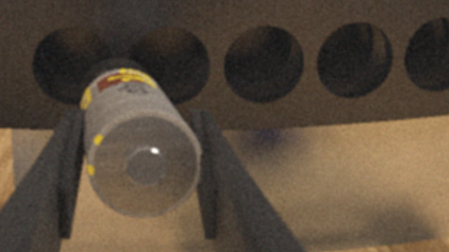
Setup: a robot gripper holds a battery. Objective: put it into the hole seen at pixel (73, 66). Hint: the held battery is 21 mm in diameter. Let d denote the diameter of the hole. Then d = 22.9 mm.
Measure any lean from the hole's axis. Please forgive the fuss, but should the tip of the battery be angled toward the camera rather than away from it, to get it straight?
Yes

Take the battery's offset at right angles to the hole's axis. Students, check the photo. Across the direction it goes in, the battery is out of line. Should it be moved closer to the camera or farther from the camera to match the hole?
Closer

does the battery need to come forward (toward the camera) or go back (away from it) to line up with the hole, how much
forward, 4.9 mm

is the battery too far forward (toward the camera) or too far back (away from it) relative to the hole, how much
too far back, 4.9 mm

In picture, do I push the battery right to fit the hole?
No

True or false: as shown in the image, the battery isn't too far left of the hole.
True

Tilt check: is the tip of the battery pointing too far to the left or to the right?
left

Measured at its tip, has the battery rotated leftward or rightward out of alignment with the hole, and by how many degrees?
Leftward, 4°
